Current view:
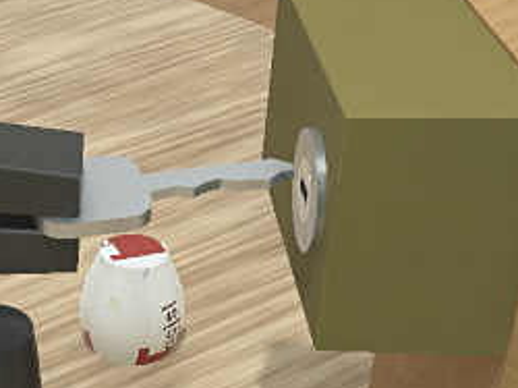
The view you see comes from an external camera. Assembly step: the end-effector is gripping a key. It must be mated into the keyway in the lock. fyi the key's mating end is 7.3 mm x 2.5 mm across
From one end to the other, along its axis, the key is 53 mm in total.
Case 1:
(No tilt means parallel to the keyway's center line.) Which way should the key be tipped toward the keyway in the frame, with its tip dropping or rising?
dropping
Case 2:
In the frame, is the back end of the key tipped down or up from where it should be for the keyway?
down
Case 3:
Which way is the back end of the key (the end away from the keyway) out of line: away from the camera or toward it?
Toward it
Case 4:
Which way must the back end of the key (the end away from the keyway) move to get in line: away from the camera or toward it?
Away from the camera
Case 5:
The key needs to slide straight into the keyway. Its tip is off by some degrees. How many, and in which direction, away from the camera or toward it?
8.7 degrees, away from the camera.
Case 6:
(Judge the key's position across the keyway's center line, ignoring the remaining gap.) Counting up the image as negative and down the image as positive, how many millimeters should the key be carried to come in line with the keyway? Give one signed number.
+3.7 mm
